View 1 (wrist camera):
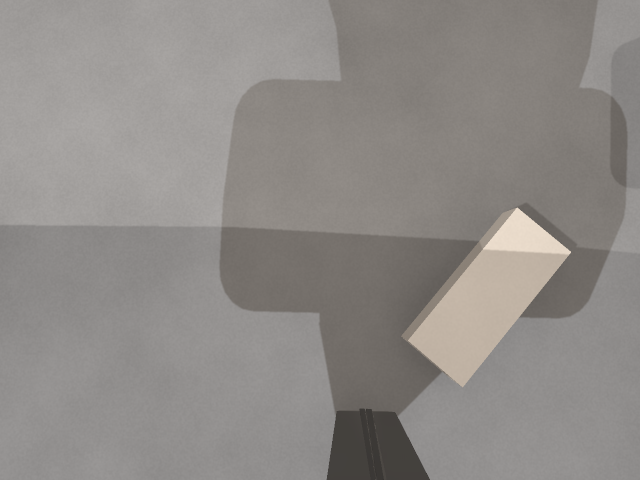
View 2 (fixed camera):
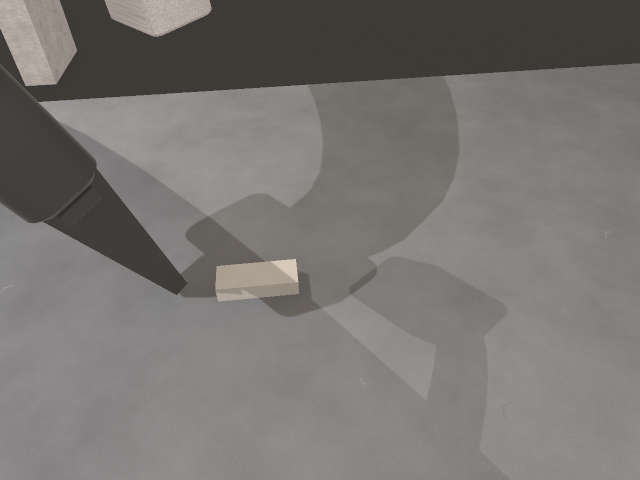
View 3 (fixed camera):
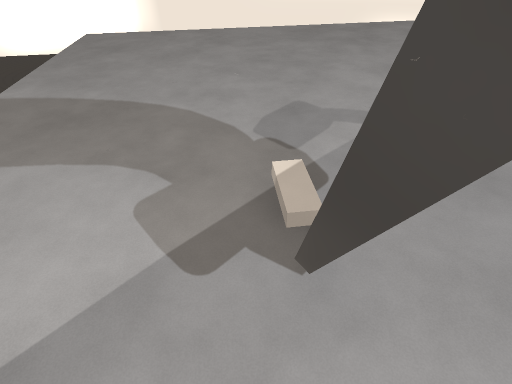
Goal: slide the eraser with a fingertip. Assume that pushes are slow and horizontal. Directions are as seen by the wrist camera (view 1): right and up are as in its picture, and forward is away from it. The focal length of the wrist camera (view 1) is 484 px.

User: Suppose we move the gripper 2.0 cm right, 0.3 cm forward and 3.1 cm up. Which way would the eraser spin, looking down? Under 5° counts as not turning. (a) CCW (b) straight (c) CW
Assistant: c

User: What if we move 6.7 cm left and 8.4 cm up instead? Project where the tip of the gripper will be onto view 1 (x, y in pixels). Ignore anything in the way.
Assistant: [131, 130]
